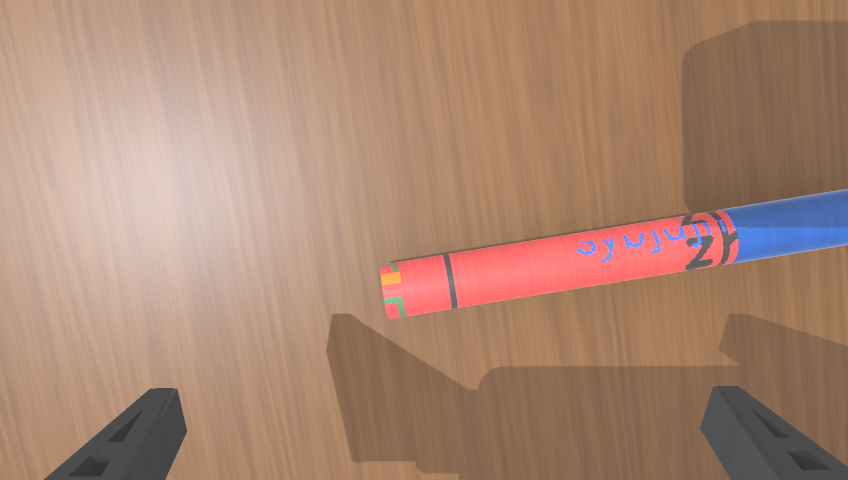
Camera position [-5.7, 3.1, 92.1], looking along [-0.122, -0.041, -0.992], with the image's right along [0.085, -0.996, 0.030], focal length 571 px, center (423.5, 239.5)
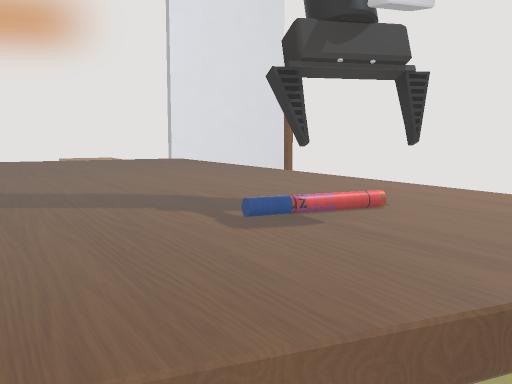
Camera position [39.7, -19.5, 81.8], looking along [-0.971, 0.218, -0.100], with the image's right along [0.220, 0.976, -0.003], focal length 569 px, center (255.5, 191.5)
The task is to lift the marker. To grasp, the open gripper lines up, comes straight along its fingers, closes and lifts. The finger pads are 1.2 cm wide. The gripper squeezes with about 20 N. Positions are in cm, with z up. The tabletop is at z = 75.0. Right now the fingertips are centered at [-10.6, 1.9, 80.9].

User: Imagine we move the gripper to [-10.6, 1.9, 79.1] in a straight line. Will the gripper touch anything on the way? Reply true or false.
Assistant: false
